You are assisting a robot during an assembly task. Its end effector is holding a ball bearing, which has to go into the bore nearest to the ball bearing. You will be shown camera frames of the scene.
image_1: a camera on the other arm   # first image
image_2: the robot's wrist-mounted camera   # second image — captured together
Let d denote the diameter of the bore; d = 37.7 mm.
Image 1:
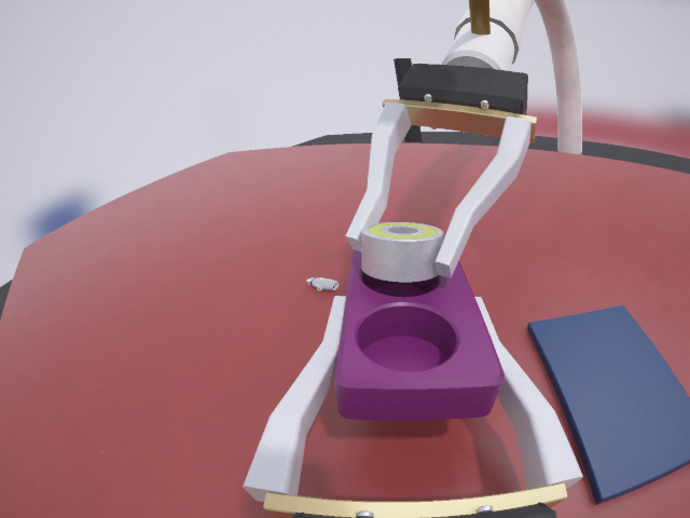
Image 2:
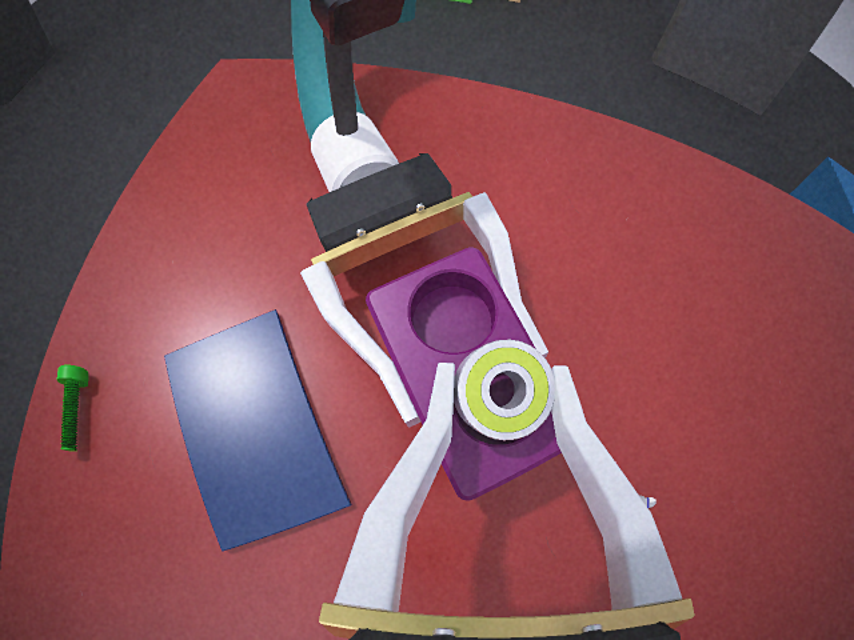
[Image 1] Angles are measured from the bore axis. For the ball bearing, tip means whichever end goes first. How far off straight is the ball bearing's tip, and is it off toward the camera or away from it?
10°, toward the camera
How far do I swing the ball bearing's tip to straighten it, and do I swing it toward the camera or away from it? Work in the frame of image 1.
10°, away from the camera
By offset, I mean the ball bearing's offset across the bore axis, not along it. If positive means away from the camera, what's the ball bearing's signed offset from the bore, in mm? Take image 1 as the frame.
-3.6 mm
